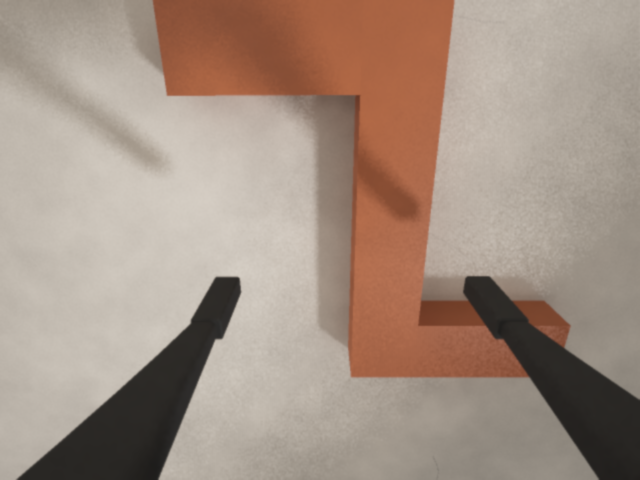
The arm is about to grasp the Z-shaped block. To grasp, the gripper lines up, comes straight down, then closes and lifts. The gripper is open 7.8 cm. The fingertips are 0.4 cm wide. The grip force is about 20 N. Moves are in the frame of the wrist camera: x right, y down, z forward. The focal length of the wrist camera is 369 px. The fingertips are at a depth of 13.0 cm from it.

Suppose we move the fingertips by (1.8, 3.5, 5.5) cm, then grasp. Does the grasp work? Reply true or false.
false

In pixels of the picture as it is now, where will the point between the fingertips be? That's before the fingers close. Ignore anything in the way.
(378, 340)
